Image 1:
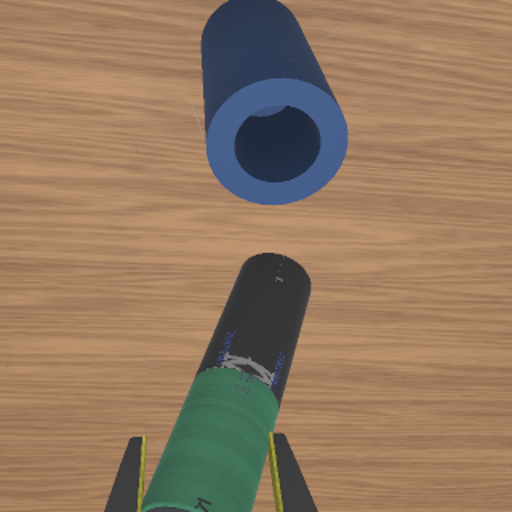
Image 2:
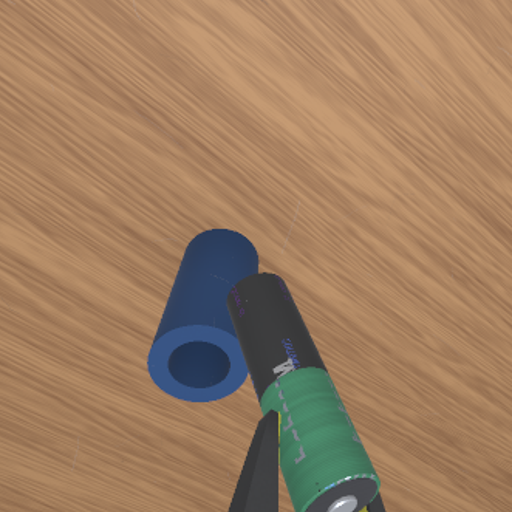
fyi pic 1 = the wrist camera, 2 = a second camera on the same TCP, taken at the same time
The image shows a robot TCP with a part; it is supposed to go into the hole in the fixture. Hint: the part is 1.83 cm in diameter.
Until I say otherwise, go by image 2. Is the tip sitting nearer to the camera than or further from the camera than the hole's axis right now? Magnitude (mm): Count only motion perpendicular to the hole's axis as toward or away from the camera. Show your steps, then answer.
Image 2: tip at [257, 295], hole at [199, 365]
Image 1: tip at [275, 281], hole at [277, 145]
Let g be the gap along the axis, d the offset away from image 2's camera, and s the offset to the right in image 2
s ≈ 14.1 mm
In image 2 it looks -21.8 mm out along the axis: 0.67 g + 0.74 d - 0.04 s = -21.8
In image 1 it looks 32.4 mm out along the axis: 0.48 g - 0.87 d + 0.13 s = 32.4
Solving: g = 4.4 mm, d = -32.7 mm
Answer: Nearer, 32.7 mm
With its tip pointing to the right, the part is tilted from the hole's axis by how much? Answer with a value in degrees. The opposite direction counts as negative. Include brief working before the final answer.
Tip at [257, 295]
50 mm back along its center line: [315, 440]
If it were straight, that would be at [246, 429]
The difference has a component of 73.7 px to the right
At about 4.57 px/mm, that's 73.7 / 4.57 = 16.1 mm
Its tail end leans asin(16.1 / 50) = 19° that way, so its tip points to the left
Answer: -19
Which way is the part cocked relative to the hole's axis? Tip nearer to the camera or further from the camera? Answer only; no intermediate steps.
Nearer
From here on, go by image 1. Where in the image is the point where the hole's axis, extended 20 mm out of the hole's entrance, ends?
[289, 192]
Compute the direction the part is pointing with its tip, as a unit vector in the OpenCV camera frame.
[0.25, -0.52, 0.82]
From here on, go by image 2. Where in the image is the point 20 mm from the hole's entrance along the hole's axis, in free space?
[189, 412]
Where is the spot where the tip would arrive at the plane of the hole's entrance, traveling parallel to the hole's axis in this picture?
[257, 287]
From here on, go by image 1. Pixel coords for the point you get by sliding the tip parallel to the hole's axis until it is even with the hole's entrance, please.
[273, 269]
